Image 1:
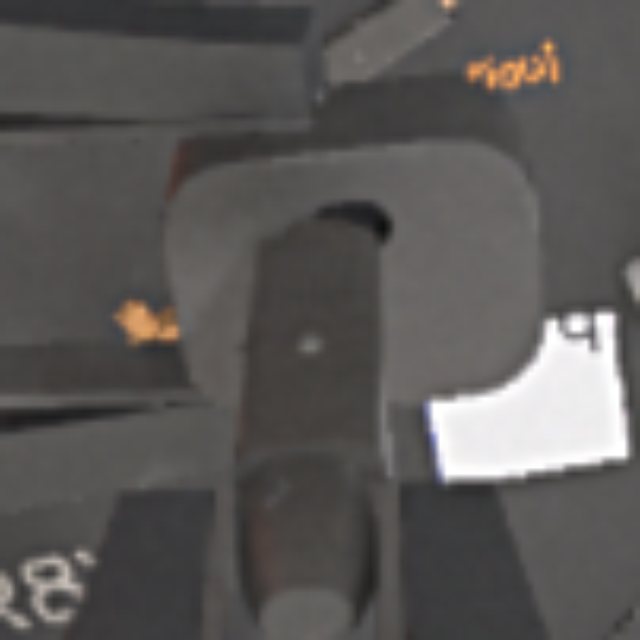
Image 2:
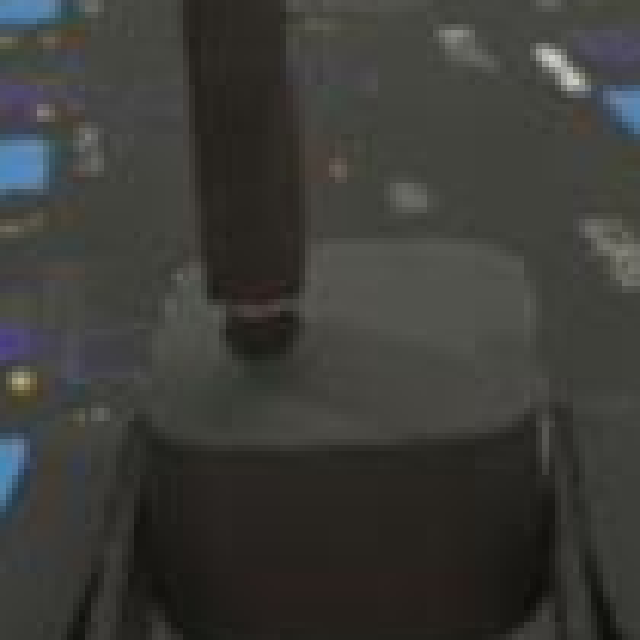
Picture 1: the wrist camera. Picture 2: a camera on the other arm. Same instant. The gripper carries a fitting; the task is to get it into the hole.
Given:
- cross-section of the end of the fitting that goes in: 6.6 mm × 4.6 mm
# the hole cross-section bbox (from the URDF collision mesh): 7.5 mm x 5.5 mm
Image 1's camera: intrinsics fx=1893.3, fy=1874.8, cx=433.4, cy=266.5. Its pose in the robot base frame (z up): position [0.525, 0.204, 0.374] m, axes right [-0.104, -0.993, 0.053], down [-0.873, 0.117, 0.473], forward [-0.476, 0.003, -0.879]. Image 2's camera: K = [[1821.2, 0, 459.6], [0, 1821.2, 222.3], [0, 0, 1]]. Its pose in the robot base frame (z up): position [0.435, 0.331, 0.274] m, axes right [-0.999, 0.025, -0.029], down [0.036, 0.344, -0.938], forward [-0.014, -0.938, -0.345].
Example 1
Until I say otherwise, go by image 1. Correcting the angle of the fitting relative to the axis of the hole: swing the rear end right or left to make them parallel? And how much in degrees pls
0 degrees
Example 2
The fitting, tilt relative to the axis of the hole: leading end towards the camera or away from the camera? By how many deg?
0 degrees
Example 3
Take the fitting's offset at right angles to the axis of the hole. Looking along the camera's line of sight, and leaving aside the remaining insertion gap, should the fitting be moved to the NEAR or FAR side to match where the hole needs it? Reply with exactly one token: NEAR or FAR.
NEAR
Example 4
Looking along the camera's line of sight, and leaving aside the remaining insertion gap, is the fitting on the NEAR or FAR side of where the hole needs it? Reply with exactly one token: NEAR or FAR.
FAR
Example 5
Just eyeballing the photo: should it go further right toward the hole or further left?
It should go further right.
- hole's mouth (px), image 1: (351, 229)
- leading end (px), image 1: (320, 237)
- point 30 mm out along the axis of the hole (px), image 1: (350, 408)
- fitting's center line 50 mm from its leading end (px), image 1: (308, 581)
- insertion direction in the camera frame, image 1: [-0.04, -0.48, 0.88]
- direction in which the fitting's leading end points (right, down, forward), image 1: [-0.04, -0.48, 0.88]
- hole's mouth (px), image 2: (261, 328)
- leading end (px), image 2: (263, 340)
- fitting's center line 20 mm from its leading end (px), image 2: (243, 65)
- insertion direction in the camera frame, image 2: [0.03, 0.93, 0.36]
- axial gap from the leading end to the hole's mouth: 0.4 mm
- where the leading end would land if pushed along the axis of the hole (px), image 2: (263, 345)
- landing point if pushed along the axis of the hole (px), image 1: (320, 235)
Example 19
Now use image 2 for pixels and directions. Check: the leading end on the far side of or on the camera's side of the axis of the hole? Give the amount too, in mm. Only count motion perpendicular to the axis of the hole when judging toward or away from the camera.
camera's side, 2.9 mm
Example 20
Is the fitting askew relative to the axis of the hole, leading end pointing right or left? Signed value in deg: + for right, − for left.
0
